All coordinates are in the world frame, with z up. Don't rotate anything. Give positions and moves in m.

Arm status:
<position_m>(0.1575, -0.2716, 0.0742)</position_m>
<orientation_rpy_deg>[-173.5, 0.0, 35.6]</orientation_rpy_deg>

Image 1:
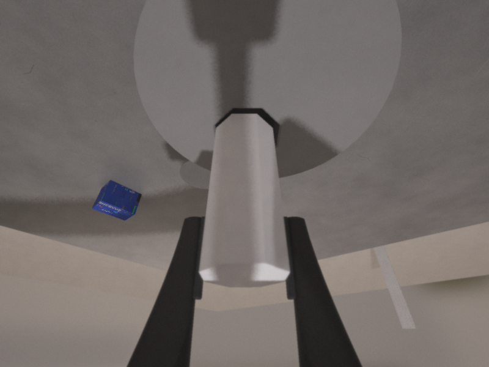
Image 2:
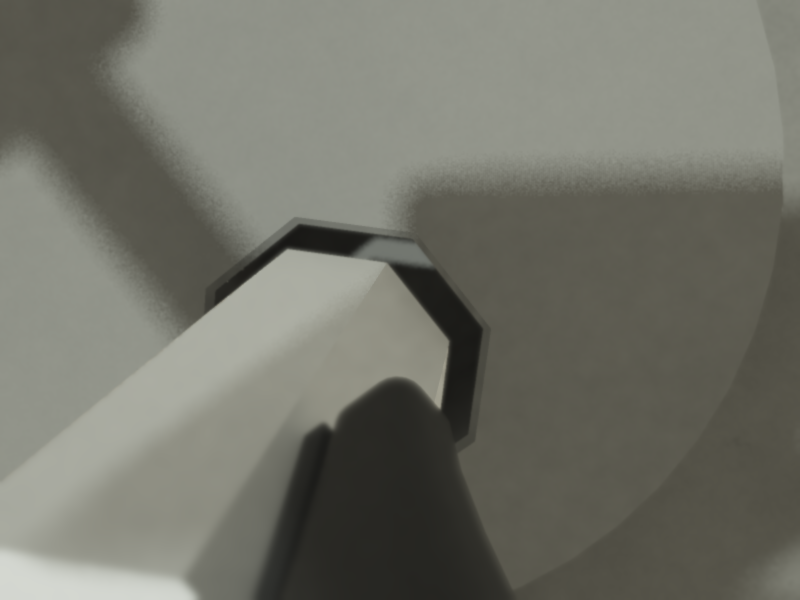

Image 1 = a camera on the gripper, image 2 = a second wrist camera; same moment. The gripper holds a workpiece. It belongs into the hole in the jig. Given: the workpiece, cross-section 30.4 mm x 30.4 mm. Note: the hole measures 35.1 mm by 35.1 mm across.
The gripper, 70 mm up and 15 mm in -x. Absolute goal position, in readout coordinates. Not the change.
(0.1425, -0.2716, 0.1442)

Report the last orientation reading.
[-173.5, 0.0, 35.6]
